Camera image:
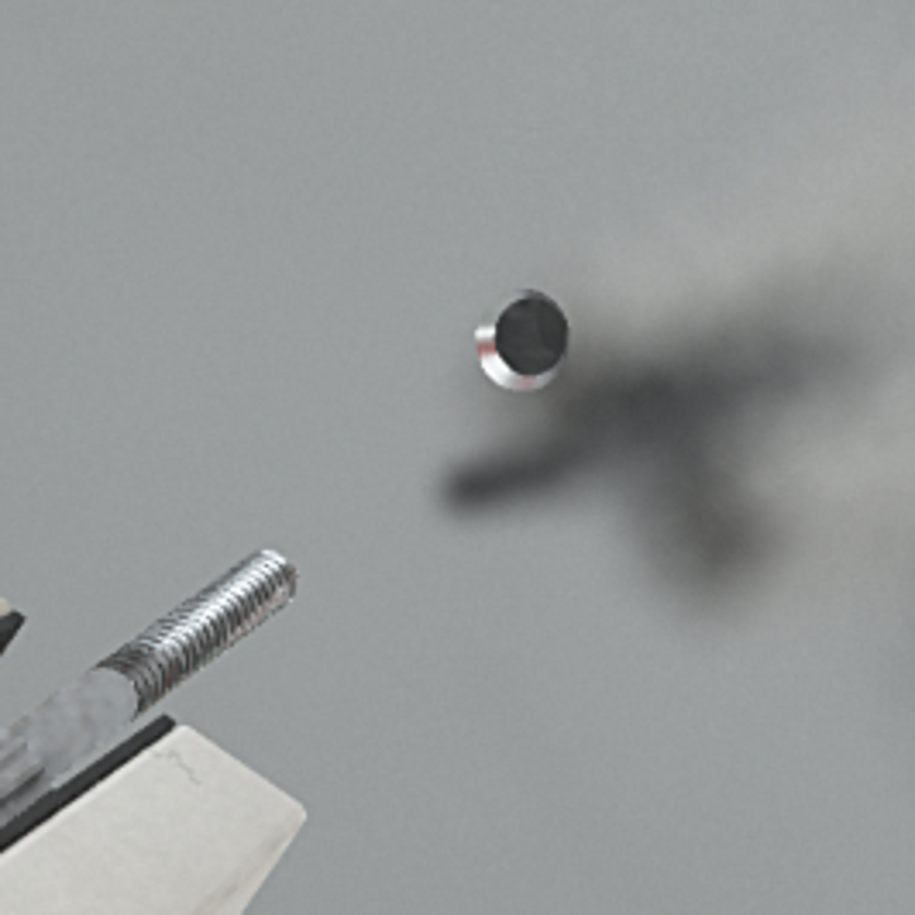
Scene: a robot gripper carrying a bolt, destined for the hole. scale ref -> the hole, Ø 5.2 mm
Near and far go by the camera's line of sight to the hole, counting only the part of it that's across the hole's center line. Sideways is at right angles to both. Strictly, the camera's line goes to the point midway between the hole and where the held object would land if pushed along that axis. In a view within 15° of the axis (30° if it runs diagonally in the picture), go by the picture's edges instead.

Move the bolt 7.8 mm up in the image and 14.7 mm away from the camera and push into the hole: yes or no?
No. That move goes the wrong way. Swing the bolt's rear end 10° up in the image, pivoting on its tip. Shift the bolt 7.8 mm up in the image and 14.7 mm toward the camera. Then push it straight in.
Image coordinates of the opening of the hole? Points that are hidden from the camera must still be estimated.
(523, 339)
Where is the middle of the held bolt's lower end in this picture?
(270, 578)
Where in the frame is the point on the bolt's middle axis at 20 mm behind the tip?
(22, 760)
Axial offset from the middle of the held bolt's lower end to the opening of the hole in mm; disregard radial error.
9.3 mm
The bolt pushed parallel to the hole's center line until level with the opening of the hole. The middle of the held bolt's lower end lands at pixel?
(371, 531)
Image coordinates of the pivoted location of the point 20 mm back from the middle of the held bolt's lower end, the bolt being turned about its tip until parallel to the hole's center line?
(4, 701)
